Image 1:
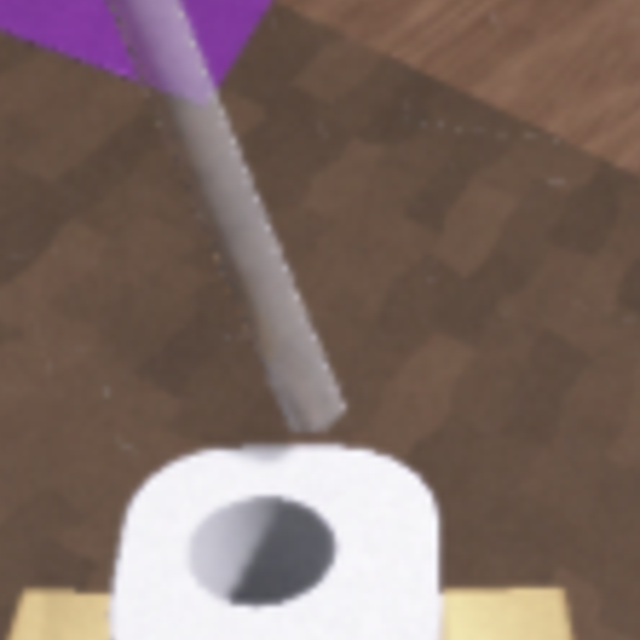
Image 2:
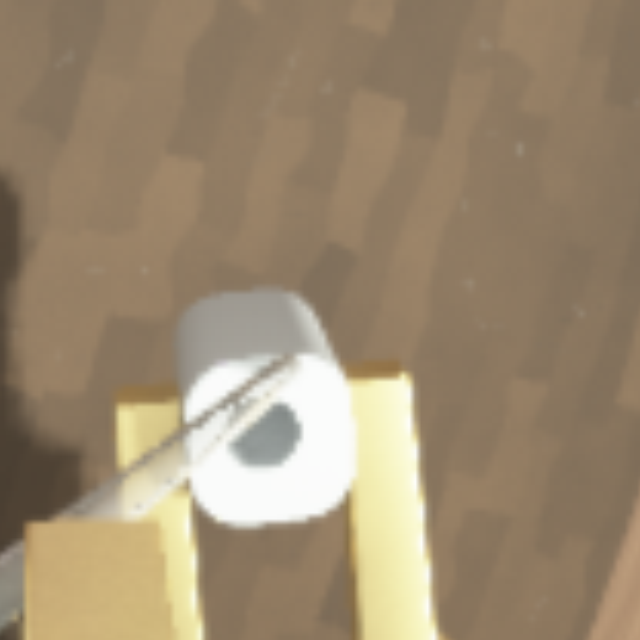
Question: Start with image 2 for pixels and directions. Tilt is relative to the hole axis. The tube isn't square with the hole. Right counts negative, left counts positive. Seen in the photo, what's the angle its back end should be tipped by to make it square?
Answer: -14°
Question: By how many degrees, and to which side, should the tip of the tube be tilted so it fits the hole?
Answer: 14° to the left
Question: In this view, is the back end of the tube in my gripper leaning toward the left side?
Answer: Yes
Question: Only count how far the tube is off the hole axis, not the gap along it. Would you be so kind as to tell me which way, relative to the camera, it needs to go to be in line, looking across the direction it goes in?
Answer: Away from the camera
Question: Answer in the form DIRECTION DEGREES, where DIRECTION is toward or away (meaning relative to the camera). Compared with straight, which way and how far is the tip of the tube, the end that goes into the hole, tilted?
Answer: away 13
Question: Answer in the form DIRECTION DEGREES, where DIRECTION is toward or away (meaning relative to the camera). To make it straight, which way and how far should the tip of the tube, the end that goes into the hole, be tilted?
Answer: toward 13
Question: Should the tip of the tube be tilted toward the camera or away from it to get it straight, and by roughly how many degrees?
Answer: Toward the camera, 13°
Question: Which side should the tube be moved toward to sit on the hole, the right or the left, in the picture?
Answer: left
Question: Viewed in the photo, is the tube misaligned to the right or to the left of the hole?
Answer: Right
